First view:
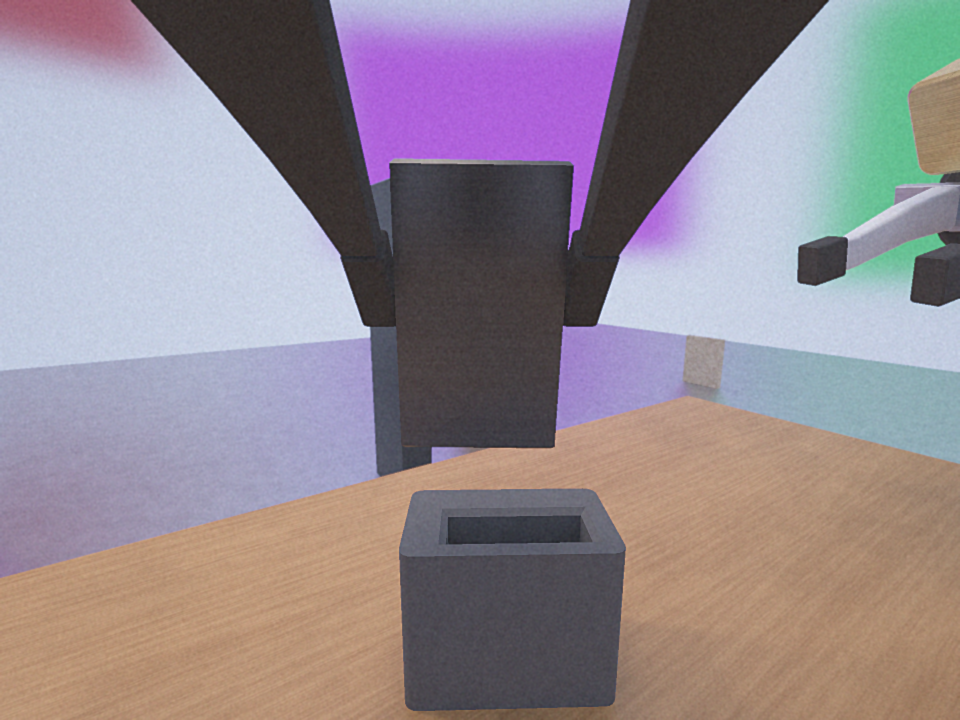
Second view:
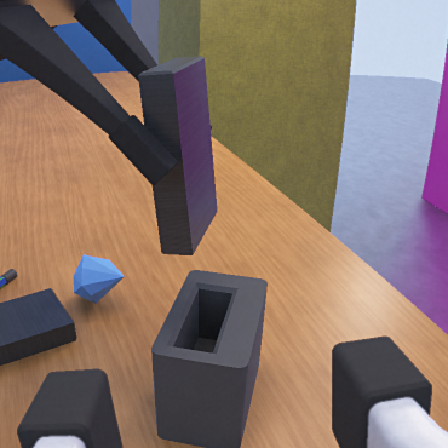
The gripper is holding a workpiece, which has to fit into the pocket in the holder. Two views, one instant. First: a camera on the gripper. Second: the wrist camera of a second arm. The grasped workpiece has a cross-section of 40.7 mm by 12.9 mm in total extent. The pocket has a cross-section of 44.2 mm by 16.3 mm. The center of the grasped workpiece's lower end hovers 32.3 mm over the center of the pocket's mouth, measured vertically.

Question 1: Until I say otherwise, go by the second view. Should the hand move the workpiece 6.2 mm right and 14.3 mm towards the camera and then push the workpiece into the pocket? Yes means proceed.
No. Tilt the workpiece's top 6° right, pivoting on its tip. Then make that move, and guide it straight in.
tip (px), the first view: (478, 438)
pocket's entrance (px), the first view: (517, 524)
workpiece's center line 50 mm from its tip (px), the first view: (480, 255)
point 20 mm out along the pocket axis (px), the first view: (518, 464)
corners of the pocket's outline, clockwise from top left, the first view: (447, 511), (581, 509), (594, 538), (445, 540)
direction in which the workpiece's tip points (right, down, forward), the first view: [-0.01, 0.95, 0.31]
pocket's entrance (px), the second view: (205, 314)
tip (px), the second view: (191, 232)
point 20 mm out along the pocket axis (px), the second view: (206, 275)
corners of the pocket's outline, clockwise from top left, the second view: (198, 285), (232, 290), (212, 349), (172, 343)
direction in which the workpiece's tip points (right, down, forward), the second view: [0.08, 0.88, 0.47]
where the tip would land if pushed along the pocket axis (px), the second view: (191, 295)
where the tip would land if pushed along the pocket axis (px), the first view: (478, 542)
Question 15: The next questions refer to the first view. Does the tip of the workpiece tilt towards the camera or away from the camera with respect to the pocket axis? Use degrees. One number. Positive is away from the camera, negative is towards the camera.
+6
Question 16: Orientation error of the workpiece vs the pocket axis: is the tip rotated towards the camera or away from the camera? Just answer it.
away
